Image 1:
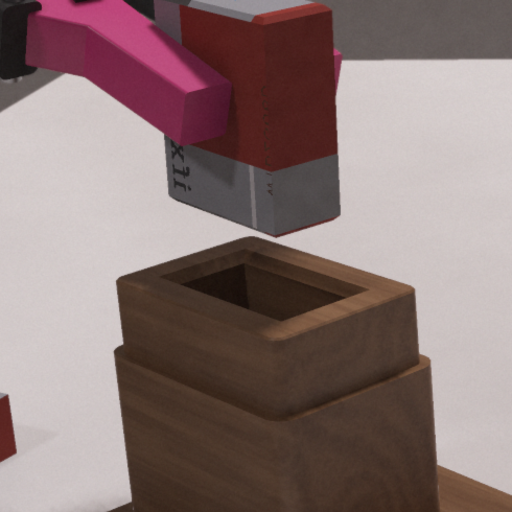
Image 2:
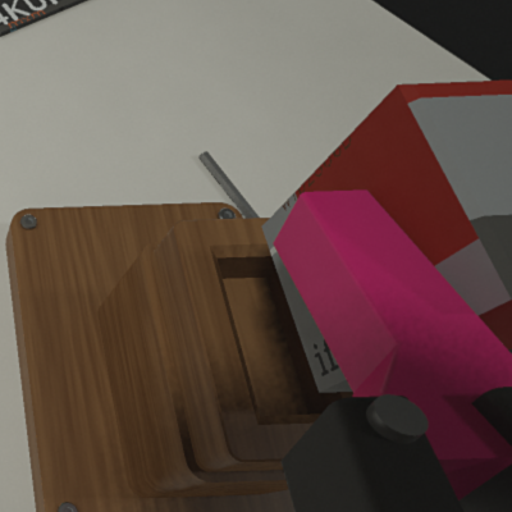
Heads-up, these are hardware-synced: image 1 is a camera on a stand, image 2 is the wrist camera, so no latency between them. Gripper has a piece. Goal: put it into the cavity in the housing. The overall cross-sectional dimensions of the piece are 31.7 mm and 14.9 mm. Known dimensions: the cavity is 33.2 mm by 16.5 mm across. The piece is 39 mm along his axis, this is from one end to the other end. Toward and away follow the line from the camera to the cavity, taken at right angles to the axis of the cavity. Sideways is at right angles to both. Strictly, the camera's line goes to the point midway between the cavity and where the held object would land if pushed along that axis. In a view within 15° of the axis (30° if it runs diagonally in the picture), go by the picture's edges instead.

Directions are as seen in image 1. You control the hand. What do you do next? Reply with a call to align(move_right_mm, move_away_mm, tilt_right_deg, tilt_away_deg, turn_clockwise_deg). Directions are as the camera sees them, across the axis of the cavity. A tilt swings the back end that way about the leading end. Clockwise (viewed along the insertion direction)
align(0.4, -0.5, -2, 2, 0)
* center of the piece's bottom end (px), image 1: (253, 210)
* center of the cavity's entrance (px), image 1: (262, 283)
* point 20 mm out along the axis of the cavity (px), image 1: (252, 178)
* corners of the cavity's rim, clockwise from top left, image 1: (173, 276), (243, 253), (354, 290), (283, 315)
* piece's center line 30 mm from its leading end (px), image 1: (243, 49)
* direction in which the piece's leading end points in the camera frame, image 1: [0.02, 0.93, 0.36]
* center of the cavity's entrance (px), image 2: (283, 327)
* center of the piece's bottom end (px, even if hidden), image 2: (327, 304)
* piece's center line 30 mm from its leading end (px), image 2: (459, 214)
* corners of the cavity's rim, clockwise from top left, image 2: (221, 253), (300, 251), (354, 410), (265, 413)
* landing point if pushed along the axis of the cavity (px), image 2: (284, 330)
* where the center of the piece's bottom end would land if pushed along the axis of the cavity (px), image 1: (260, 282)
